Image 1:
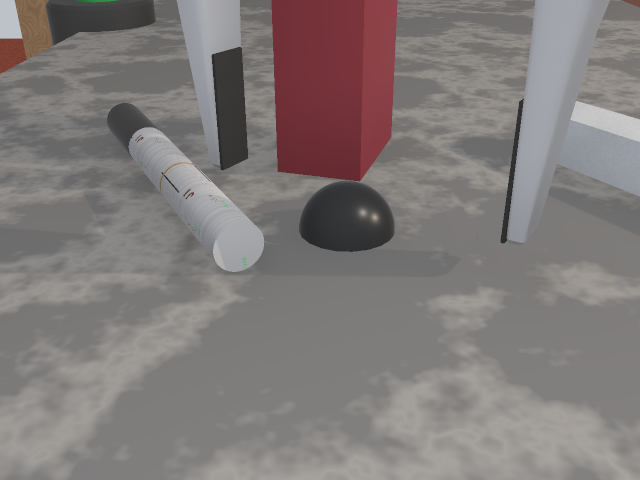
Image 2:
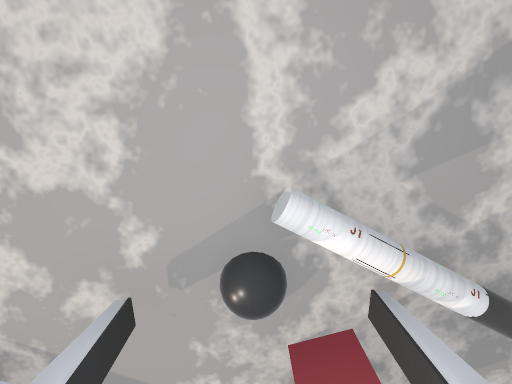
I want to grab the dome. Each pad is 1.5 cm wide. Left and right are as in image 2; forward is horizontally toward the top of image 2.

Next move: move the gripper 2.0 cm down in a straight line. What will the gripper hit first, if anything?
The table
